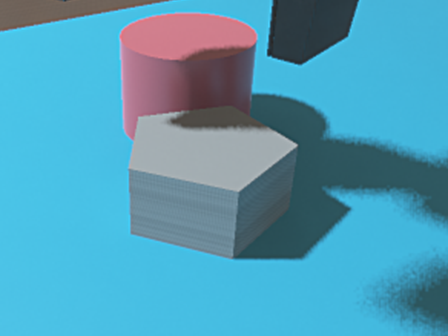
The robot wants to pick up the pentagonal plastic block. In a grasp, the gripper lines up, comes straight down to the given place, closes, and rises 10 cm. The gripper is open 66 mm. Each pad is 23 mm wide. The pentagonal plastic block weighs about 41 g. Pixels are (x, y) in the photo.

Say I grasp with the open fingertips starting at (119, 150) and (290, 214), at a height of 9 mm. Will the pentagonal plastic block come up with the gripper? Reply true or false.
true
